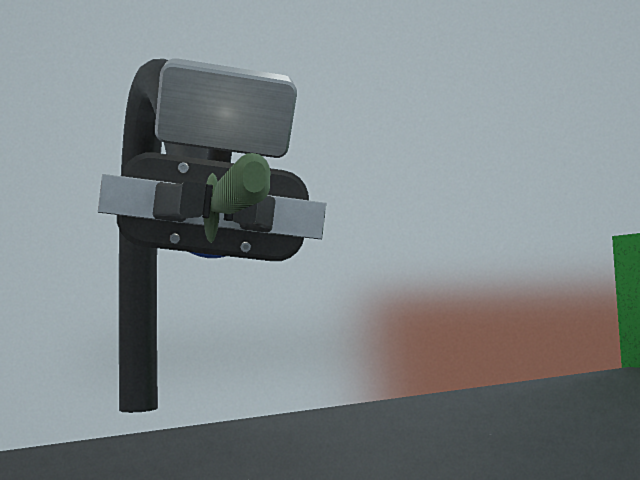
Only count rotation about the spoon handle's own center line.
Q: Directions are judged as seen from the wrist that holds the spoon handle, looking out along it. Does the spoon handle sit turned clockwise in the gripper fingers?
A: yes

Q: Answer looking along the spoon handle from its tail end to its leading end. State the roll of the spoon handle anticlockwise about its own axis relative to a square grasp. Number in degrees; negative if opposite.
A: -5.8
